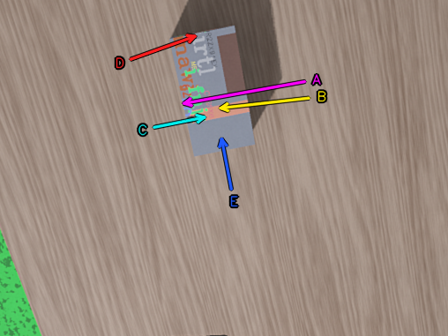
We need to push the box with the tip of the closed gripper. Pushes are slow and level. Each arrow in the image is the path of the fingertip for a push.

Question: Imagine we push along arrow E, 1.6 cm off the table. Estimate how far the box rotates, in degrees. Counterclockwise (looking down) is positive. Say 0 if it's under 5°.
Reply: 0
